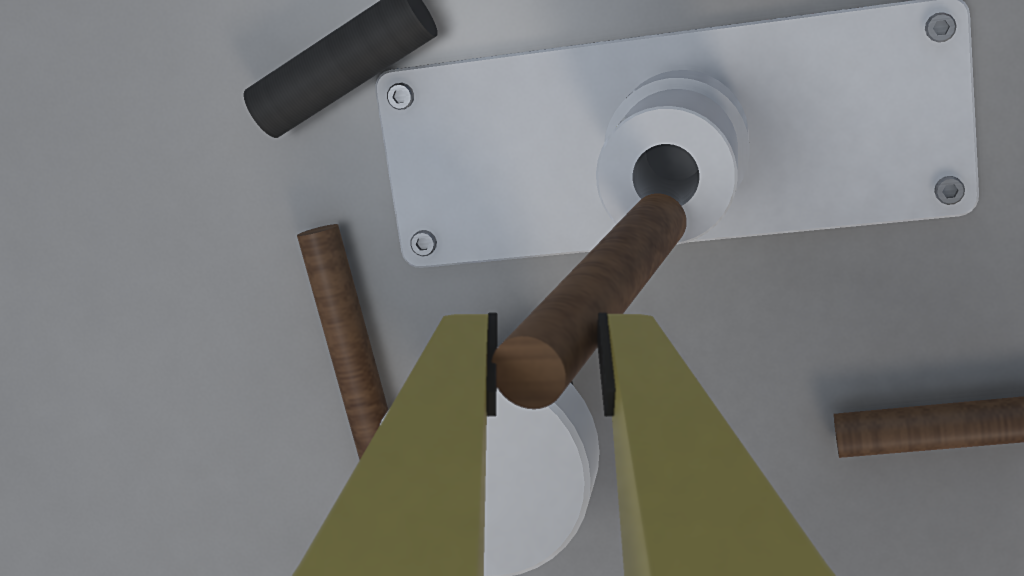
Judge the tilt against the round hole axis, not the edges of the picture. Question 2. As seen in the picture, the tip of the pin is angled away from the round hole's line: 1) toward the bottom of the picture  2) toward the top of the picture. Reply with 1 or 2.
2
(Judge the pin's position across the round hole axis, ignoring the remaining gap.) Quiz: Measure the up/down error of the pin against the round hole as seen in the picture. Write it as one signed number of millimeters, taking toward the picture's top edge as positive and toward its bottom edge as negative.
-6.8 mm
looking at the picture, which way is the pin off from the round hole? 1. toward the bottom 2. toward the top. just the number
1
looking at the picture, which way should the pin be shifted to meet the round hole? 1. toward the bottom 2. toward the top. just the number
2
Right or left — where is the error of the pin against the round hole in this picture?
Left
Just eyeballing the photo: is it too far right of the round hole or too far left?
It's too far left.
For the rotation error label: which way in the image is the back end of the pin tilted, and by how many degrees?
Left, 10°
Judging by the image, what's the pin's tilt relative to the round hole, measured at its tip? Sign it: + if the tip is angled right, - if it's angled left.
10°
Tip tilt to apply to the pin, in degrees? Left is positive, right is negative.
+10°
